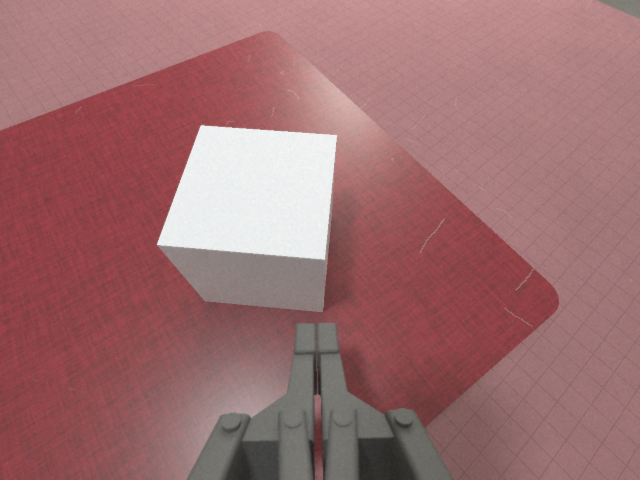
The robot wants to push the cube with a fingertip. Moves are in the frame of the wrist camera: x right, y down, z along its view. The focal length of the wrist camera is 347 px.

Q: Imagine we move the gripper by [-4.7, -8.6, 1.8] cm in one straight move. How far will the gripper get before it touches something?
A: About 3.3 cm

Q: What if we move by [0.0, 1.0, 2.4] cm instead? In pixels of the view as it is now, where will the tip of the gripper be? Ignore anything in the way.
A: [317, 351]

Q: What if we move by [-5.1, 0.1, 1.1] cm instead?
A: [187, 338]
